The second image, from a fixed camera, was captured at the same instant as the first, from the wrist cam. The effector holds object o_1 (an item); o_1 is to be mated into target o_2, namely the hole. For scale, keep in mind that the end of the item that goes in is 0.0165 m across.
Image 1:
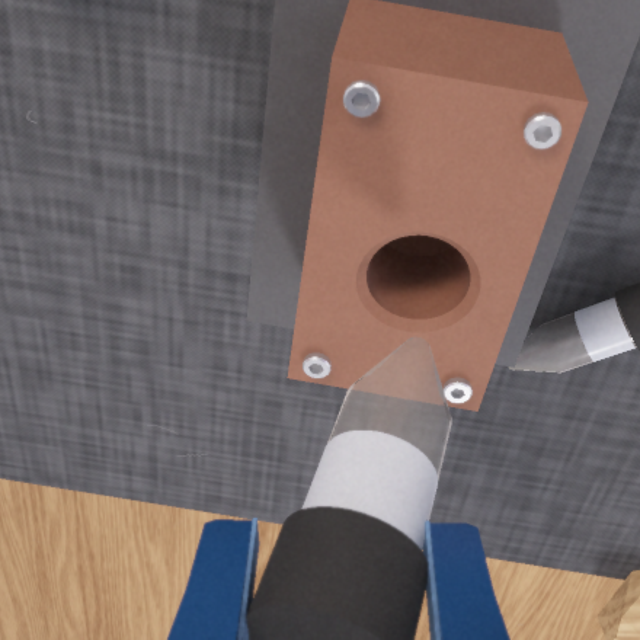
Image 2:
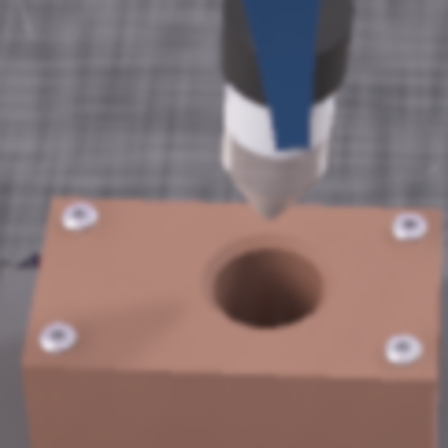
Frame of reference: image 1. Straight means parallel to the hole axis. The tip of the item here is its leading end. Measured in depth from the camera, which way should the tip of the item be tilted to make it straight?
Away from the camera

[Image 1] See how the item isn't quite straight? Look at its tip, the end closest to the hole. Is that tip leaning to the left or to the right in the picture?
Right

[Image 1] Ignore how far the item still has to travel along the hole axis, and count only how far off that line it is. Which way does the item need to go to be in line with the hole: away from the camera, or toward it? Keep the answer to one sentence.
It needs to go toward the camera.

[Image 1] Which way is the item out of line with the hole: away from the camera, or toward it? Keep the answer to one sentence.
It is out of line away from the camera.
